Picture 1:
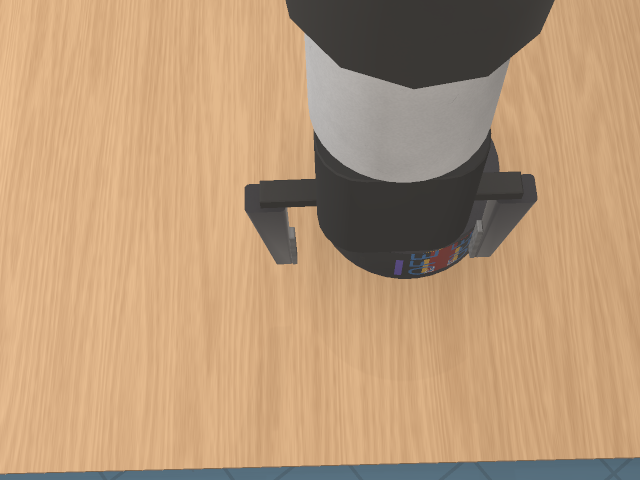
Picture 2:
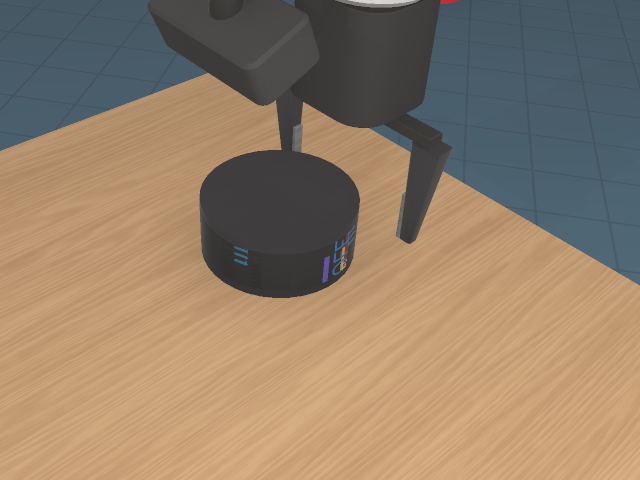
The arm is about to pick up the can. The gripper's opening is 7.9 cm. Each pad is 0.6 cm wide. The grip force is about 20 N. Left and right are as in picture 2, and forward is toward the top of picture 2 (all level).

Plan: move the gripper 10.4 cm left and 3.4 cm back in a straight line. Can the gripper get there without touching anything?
No
